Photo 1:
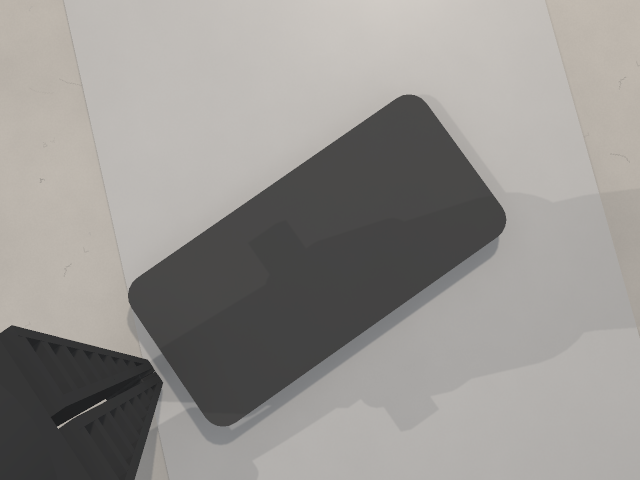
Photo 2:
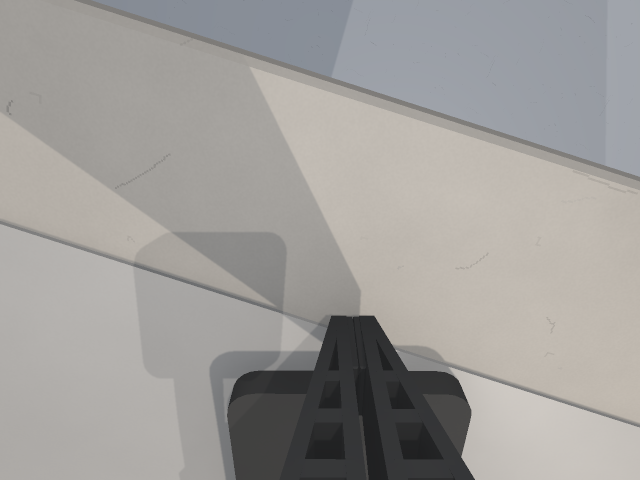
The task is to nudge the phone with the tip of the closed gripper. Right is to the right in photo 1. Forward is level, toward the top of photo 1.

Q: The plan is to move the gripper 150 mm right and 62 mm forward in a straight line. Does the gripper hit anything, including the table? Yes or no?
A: Yes
